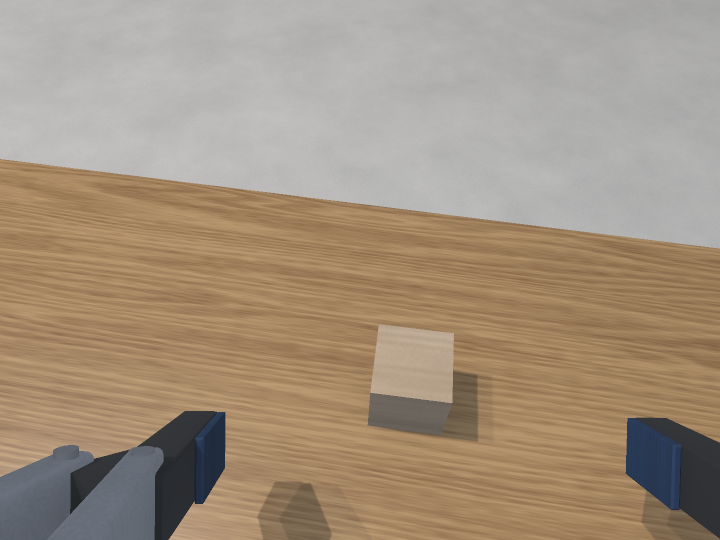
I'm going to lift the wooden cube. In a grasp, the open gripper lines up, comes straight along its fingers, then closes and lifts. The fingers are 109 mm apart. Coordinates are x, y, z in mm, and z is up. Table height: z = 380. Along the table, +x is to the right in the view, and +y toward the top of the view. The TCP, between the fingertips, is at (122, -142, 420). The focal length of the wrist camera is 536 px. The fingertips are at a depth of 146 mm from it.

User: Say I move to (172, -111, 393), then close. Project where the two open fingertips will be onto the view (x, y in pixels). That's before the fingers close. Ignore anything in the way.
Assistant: (397, 382) and (708, 387)

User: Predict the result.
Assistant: A finger hits the wooden cube on the way in.
